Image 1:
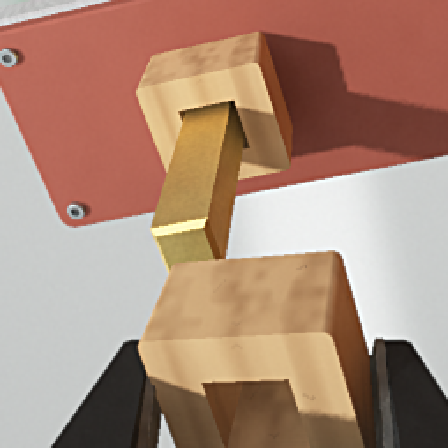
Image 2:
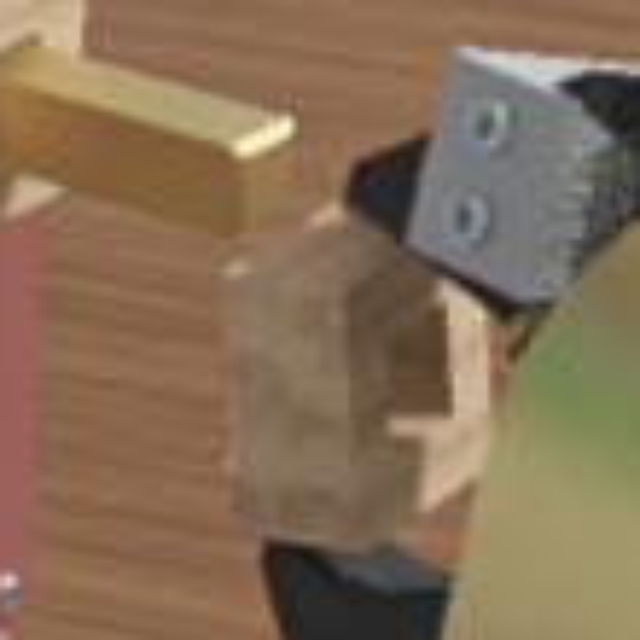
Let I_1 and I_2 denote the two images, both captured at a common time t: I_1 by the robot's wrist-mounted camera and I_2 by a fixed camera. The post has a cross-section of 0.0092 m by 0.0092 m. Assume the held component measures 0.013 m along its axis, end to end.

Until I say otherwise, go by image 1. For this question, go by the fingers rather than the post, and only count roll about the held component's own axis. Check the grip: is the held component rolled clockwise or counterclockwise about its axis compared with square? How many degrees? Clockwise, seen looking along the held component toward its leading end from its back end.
15° counterclockwise
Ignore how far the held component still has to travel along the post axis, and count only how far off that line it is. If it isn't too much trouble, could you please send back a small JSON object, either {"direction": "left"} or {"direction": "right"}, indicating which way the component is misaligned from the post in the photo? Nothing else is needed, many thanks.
{"direction": "right"}
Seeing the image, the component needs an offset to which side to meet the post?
The left
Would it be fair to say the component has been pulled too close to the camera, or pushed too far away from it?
pushed
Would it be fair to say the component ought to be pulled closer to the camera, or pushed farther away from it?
pulled
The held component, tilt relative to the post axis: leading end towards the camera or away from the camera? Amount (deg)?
1° away
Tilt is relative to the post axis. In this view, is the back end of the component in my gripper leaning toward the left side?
Yes
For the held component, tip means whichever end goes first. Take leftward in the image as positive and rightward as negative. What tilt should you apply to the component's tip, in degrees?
8°
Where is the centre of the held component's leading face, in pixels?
(275, 327)
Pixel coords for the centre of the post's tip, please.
(186, 251)
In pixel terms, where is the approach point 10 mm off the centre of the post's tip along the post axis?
(173, 307)
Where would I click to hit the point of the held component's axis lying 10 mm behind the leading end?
(261, 395)
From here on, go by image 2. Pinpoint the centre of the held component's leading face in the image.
(296, 359)
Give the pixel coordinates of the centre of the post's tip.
(267, 181)
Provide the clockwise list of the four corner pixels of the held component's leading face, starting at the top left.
(217, 272), (358, 188), (371, 442), (233, 536)
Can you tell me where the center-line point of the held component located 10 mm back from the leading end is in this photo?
(393, 375)
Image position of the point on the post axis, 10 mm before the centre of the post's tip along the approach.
(358, 209)
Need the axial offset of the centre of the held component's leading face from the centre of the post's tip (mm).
9.0
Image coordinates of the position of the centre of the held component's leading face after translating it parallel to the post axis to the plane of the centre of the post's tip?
(214, 333)
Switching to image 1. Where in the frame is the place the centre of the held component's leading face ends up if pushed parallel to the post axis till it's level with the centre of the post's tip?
(278, 275)
